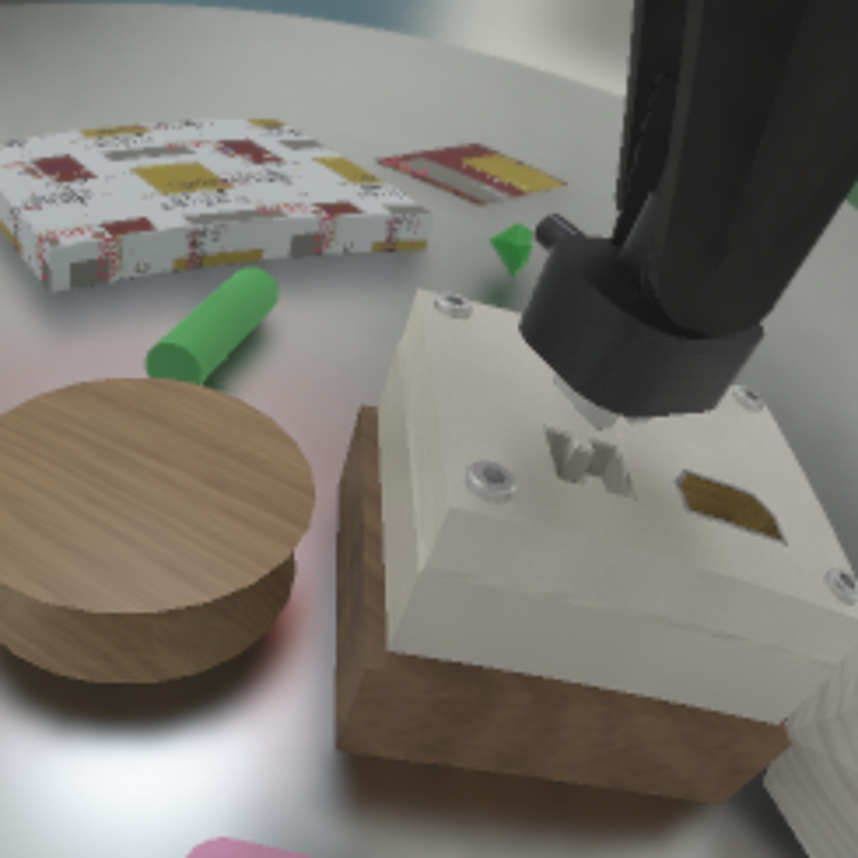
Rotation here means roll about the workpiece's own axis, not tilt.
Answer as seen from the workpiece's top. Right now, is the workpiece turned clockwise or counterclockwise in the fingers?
counterclockwise

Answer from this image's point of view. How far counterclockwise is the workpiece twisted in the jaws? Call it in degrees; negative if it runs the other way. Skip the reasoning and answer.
31

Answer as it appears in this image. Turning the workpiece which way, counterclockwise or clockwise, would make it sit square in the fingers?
clockwise

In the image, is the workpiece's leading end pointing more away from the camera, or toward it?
away
